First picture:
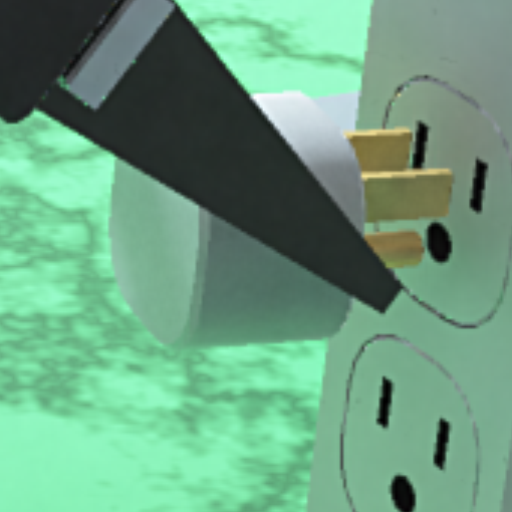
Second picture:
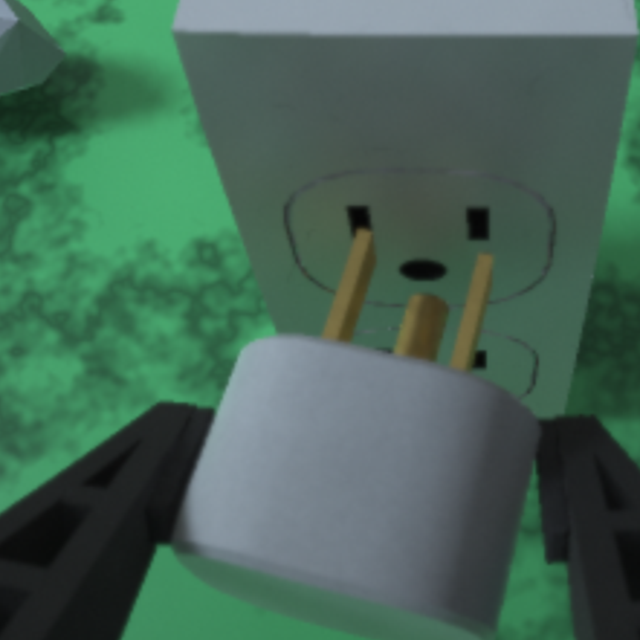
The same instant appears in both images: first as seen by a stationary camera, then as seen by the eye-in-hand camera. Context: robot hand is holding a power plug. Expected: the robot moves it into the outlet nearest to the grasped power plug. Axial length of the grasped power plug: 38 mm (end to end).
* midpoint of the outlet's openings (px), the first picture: (444, 202)
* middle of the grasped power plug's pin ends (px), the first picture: (423, 207)
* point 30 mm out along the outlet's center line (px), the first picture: (259, 239)
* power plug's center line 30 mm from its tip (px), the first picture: (213, 221)
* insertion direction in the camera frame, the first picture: [0.81, -0.15, 0.56]
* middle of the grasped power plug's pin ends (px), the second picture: (428, 277)
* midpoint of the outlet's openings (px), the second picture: (420, 246)
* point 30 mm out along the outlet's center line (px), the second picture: (412, 504)
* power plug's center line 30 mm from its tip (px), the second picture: (354, 533)
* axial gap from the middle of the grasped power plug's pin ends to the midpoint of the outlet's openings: 4.2 mm
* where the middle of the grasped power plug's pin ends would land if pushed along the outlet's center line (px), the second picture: (429, 244)
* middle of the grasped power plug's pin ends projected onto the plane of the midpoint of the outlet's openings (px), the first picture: (449, 202)

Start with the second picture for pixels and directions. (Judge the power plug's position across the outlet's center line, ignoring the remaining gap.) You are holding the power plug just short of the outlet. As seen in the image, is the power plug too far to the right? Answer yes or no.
Yes

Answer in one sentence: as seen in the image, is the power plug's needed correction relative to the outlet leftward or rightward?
Its needed correction is leftward.

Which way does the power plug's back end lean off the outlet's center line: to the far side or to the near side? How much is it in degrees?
0°

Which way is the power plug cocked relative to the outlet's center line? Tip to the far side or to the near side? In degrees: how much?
0°

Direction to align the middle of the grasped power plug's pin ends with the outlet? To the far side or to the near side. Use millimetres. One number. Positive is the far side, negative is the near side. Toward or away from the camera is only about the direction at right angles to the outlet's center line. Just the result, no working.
0.5

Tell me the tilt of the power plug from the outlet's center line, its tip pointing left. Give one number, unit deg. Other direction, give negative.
-12

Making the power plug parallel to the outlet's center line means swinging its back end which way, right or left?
right
